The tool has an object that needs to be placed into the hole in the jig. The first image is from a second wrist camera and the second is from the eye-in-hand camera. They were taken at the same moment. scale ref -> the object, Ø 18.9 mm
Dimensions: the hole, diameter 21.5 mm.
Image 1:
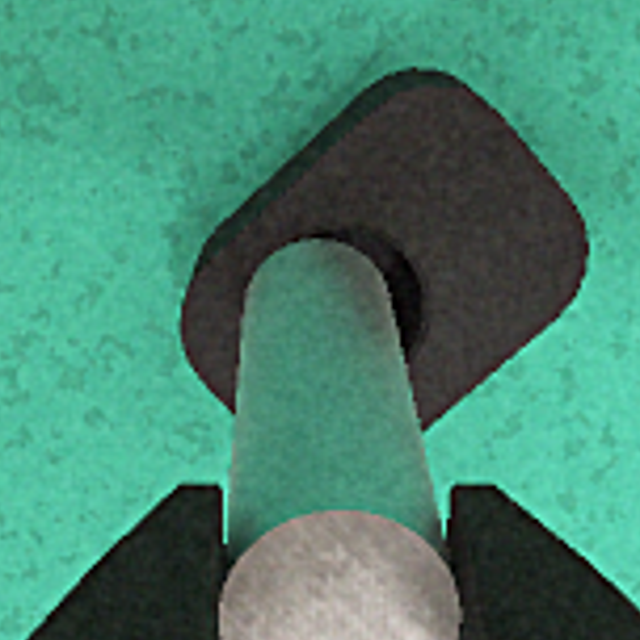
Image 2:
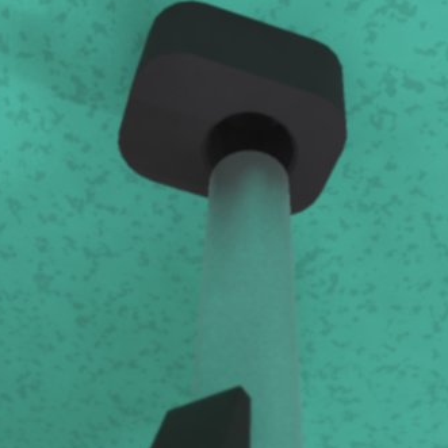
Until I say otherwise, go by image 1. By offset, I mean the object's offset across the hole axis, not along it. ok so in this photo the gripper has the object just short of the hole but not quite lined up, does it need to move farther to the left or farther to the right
farther to the right
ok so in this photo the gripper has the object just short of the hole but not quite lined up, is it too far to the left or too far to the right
too far to the left
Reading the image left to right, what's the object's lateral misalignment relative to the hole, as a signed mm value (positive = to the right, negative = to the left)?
-3.6 mm
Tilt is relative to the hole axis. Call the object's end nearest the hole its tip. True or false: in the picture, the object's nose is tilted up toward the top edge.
True
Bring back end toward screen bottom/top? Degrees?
Toward screen top, 3°
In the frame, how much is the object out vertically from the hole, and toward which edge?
1.5 mm, toward the top edge
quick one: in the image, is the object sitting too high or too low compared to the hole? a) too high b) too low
a
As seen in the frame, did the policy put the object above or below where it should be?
Above
